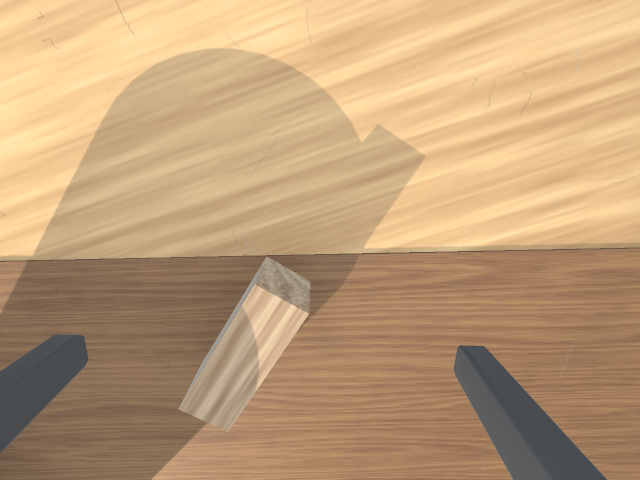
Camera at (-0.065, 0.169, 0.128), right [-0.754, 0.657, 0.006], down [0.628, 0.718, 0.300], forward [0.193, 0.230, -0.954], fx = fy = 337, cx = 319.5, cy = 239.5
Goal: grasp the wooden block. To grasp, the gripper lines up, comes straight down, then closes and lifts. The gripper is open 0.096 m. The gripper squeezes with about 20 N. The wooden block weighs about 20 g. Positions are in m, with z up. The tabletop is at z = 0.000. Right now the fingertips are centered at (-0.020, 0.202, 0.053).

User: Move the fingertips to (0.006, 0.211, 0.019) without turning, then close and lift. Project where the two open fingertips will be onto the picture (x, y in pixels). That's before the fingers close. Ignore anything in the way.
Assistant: (122, 347) and (376, 354)

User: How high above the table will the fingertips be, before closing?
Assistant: 0.019 m

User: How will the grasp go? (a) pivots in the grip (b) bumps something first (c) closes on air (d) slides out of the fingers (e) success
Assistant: e

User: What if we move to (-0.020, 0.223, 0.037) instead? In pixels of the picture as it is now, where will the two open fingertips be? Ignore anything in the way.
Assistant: (173, 358) and (471, 366)

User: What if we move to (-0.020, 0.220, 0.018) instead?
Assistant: (188, 322) and (446, 329)

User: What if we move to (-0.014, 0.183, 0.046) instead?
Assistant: (34, 297) and (387, 308)
